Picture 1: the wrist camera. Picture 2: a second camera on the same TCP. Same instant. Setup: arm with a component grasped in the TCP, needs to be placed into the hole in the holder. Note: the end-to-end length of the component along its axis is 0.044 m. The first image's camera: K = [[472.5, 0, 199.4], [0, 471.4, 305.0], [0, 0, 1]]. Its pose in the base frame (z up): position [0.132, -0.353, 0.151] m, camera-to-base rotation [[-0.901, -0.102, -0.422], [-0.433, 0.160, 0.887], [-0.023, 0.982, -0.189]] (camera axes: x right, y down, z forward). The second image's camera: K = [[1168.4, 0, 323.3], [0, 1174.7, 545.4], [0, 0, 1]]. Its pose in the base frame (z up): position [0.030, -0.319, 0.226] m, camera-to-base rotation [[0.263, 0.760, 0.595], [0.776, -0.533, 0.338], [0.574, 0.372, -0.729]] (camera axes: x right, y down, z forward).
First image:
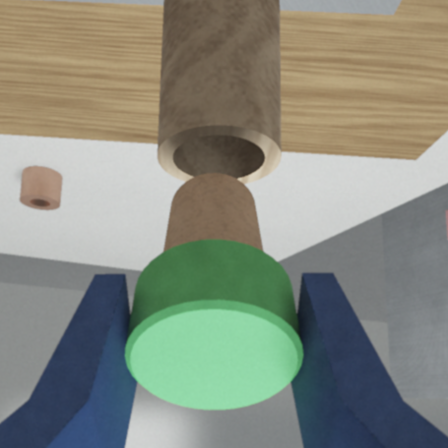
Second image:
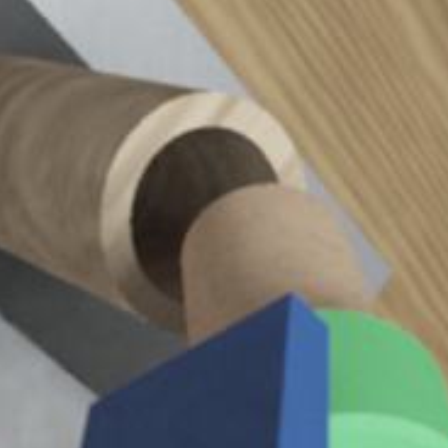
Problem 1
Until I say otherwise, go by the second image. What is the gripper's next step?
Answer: Tilt the component's back end 30° up in the image and 14° away from the camera, pivoting on its tip. Shift the component 2 mm up in the image. Then slide it straight in.
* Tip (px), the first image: [213, 210]
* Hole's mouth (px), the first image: [218, 159]
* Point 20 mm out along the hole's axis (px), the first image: [217, 238]
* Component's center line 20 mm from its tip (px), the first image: [213, 268]
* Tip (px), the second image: [265, 258]
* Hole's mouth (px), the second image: [209, 219]
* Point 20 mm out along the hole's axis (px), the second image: [298, 249]
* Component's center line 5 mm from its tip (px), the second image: [271, 284]
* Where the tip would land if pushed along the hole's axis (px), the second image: [206, 237]
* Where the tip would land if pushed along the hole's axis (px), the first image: [214, 155]
